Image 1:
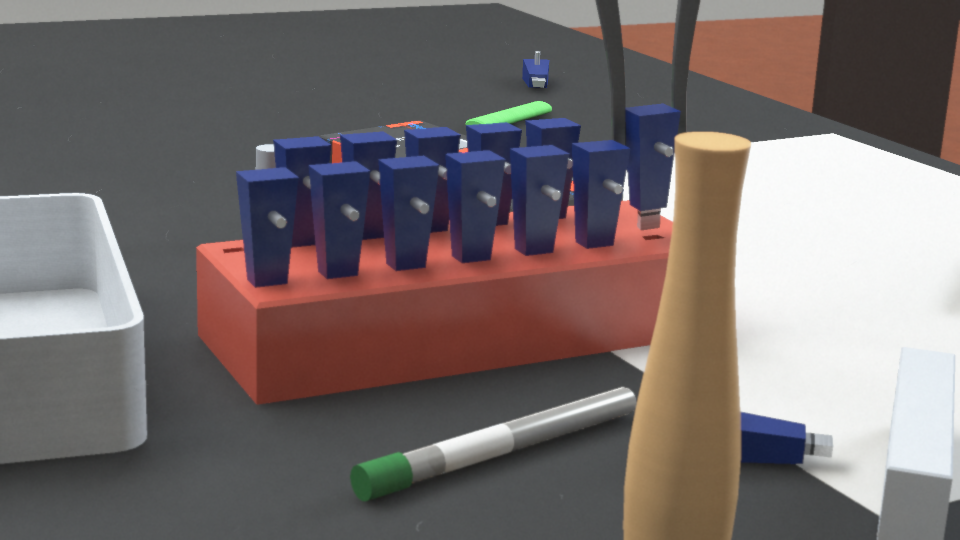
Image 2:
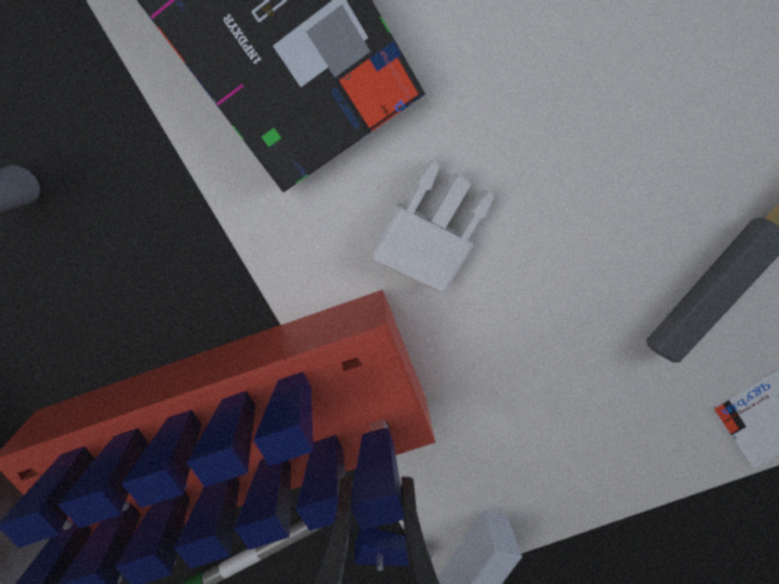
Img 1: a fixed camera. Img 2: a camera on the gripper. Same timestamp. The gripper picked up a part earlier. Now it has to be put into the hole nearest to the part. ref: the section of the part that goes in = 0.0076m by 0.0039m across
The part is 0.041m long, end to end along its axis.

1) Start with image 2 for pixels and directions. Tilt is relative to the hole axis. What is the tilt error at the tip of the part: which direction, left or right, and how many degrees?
Right, 3°
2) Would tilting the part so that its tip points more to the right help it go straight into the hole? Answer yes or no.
no
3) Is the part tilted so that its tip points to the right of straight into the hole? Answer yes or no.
yes
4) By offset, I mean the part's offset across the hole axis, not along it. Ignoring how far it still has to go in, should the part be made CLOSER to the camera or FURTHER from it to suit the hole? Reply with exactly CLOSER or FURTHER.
FURTHER
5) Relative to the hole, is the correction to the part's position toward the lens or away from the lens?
Away from the lens
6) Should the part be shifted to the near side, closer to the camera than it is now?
No
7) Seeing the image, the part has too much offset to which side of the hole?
The left
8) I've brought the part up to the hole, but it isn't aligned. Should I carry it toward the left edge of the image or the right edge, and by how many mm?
The right edge, 1.0 mm
